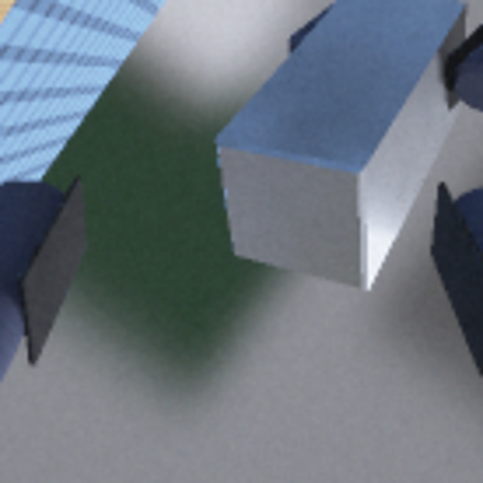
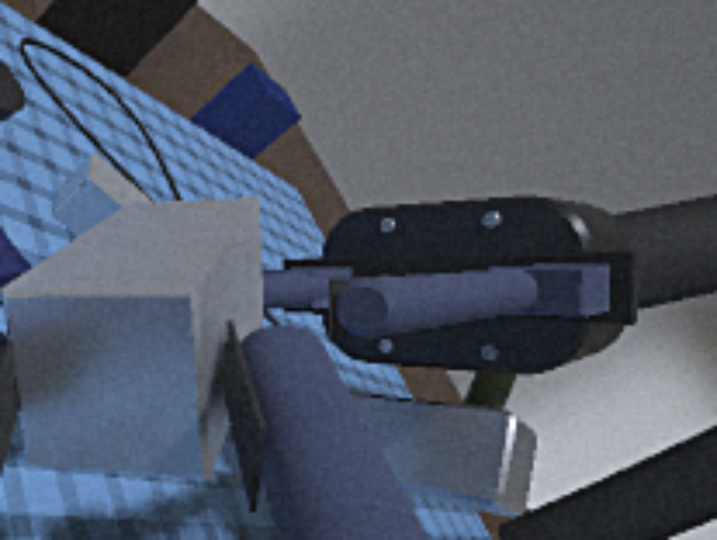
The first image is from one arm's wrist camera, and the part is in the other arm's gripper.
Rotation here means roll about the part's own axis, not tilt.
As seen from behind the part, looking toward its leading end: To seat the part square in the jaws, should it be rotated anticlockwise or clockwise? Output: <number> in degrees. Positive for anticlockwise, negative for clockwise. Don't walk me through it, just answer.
-6
